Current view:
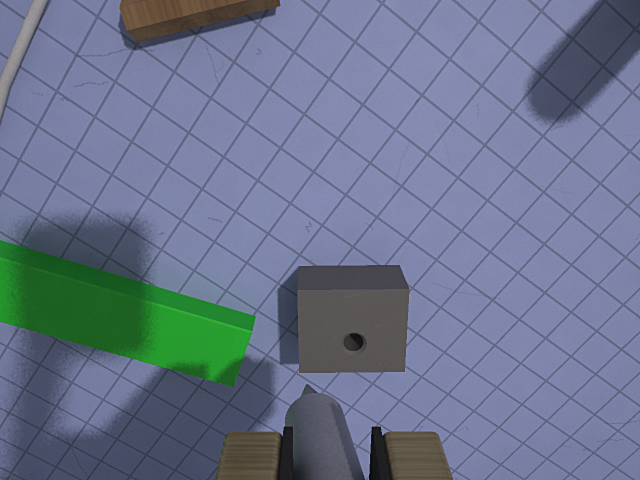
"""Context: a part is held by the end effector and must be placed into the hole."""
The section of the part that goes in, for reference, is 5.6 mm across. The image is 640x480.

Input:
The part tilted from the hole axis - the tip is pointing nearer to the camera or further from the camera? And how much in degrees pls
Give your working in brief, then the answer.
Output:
If it were straight, the part would be seen about 35° from end-on
It's seen about 27° from end-on
Its tail end leans 35 - 27 = 8° nearer to the camera, so its tip points further from the camera
Final answer: Further, 8 degrees

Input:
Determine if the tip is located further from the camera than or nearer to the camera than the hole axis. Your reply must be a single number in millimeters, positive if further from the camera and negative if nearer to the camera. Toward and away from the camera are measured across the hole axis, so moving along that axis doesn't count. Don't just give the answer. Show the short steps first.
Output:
Tip at (307, 385), hole at (353, 343)
Gap along the axis ≈ 35.9 mm
Pushed straight in, it lands at (308, 319)
Its miss has a component of 27.1 px nearer to the camera
Scale that way ≈ 2.71 px/mm
Offset = 27.1 / 2.71 = 10.0 mm
Final answer: -10.0

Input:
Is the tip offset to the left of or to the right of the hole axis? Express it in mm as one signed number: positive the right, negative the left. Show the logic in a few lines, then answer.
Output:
Tip at (307, 385), hole at (353, 343)
Gap along the axis ≈ 35.9 mm
Pushed straight in, it lands at (308, 319)
Its miss has a component of 43.4 px to the left
Scale that way ≈ 3.07 px/mm
Offset = 43.4 / 3.07 = 14.1 mm
Final answer: -14.1

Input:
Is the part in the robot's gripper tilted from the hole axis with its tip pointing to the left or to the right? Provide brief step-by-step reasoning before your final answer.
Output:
Tip at (307, 385)
30 mm back along its center line: (321, 453)
If it were straight, that would be at (305, 473)
The difference has a component of 17.9 px to the right
At about 4.94 px/mm, that's 17.9 / 4.94 = 3.6 mm
Its tail end leans asin(3.6 / 30) = 7° that way, so its tip points to the left
Final answer: Left
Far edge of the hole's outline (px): (354, 352)
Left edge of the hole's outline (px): (343, 344)
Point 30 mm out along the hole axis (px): (361, 400)
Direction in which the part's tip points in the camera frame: [-0.12, -0.18, 0.98]
